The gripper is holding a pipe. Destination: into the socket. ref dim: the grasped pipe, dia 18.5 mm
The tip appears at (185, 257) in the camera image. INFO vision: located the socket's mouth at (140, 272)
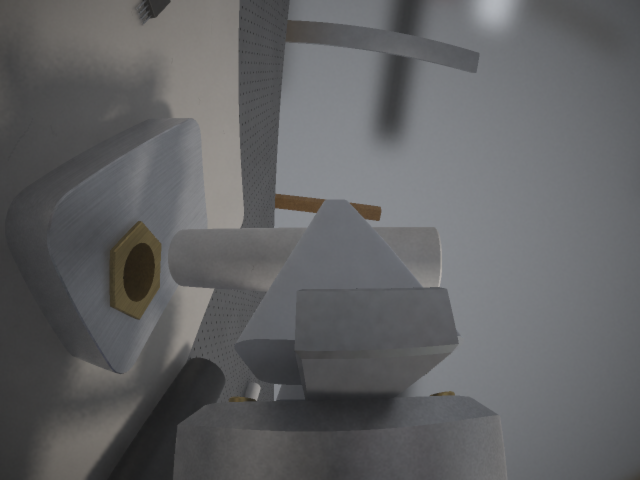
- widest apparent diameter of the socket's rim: 59 px
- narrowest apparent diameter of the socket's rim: 31 px
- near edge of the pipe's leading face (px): (168, 254)
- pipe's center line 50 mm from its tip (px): (339, 260)
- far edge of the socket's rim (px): (154, 274)
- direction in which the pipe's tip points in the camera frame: [-0.99, 0.00, 0.17]
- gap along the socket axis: 14.9 mm
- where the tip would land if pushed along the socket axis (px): (147, 251)
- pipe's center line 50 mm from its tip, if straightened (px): (339, 279)
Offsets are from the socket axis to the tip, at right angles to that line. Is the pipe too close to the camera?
No.
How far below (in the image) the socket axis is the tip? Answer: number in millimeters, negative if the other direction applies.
-7.3
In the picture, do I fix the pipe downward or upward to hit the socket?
Fix it downward in the picture.
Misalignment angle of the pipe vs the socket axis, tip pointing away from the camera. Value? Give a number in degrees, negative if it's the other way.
+11
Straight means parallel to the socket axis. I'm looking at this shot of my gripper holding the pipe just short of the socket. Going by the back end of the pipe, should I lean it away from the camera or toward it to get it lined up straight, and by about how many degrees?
Away from the camera, 11°
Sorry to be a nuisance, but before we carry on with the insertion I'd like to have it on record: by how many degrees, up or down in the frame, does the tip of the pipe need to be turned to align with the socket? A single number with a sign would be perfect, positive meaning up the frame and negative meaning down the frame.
+5°
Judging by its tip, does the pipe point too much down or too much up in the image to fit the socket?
down
